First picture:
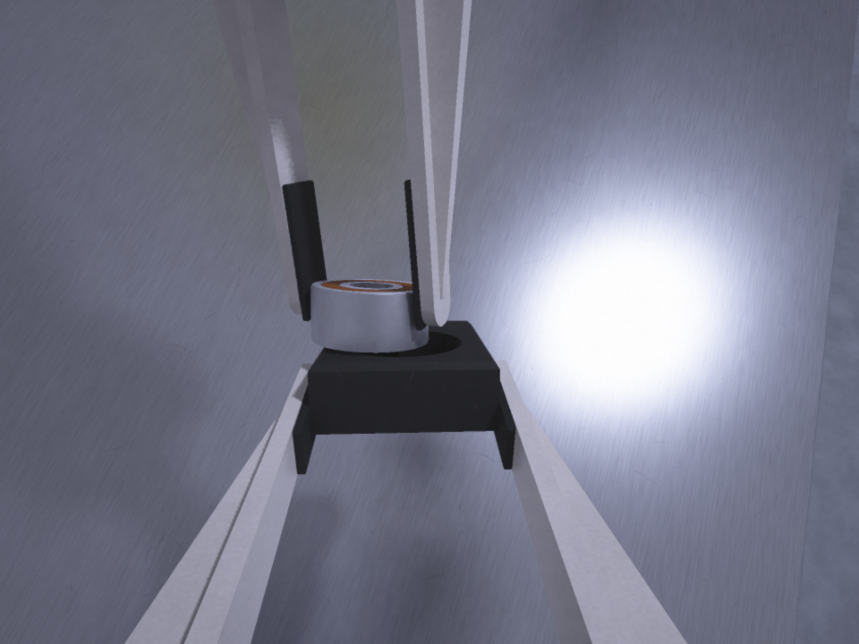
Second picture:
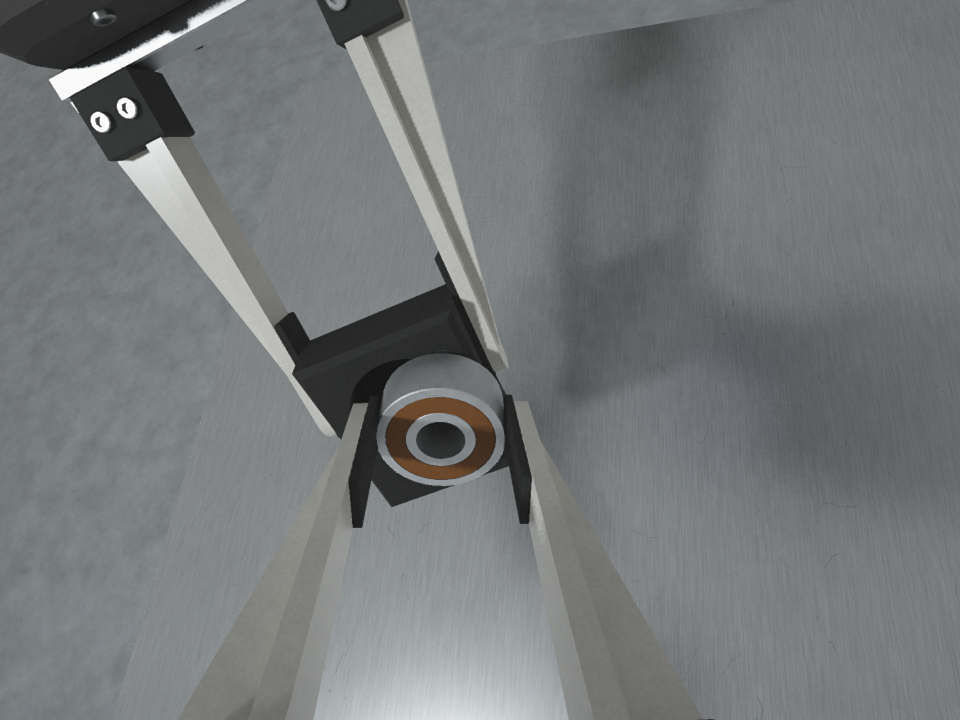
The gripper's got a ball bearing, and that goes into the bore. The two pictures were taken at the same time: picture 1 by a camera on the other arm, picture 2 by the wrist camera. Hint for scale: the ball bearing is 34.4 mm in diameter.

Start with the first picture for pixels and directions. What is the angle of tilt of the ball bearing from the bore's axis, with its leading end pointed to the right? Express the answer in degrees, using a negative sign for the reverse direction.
-2.6
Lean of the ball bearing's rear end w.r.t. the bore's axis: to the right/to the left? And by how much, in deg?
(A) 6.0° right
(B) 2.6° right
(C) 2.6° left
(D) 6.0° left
B
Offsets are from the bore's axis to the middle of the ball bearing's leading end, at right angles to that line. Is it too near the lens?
No
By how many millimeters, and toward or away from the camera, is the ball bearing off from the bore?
1.6 mm away from the camera.
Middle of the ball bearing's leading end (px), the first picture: (370, 338)
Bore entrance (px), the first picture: (402, 342)
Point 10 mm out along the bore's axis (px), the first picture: (402, 308)
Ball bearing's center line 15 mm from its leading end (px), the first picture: (371, 288)
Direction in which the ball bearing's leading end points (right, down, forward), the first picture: [-0.04, 0.98, 0.18]
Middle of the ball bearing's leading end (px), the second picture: (443, 403)
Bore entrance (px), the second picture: (411, 409)
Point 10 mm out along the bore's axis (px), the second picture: (409, 431)
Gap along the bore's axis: 0.9 mm
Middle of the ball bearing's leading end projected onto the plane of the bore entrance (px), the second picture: (443, 401)
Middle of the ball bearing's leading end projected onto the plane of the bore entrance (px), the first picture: (370, 341)
